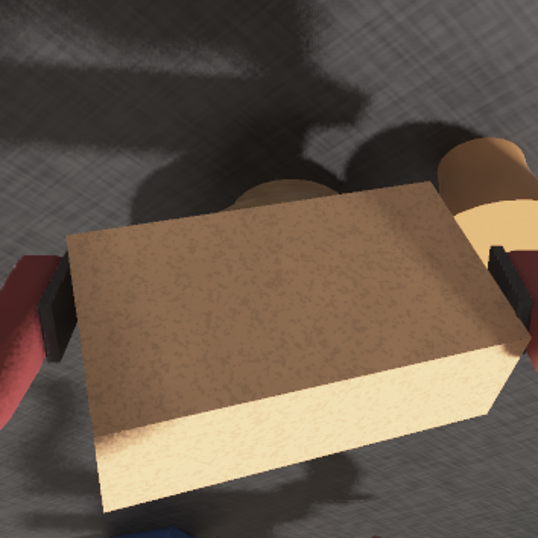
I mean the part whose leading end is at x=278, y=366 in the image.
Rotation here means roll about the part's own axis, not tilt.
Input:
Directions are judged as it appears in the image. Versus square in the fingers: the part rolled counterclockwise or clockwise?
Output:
counterclockwise
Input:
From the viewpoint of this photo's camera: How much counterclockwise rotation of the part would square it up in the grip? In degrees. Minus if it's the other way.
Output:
-17
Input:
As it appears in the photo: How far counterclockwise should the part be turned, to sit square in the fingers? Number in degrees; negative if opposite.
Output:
-17
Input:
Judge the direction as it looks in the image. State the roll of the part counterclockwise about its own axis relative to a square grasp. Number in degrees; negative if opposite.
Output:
17
